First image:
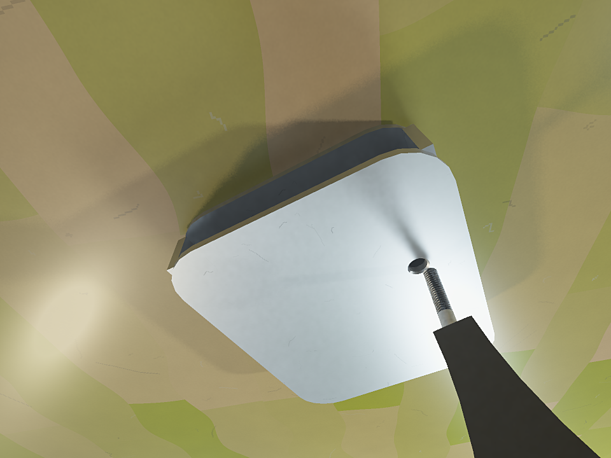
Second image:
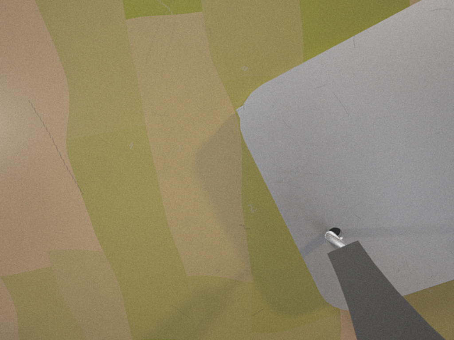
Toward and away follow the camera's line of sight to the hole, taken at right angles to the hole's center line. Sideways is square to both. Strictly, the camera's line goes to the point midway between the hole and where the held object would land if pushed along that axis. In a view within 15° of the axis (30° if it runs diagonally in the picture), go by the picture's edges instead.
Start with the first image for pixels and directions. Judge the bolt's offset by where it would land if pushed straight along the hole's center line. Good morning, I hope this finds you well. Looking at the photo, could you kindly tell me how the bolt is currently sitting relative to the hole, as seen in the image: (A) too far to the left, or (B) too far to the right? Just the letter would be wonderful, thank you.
B
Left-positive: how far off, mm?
-2 mm
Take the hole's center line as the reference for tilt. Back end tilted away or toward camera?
away
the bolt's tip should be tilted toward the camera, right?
no
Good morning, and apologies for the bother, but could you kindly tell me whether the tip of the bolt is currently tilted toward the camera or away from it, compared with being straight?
Toward
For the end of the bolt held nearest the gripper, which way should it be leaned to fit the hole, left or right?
right
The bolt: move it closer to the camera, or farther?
Closer
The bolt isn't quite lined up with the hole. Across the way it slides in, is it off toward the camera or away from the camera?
away
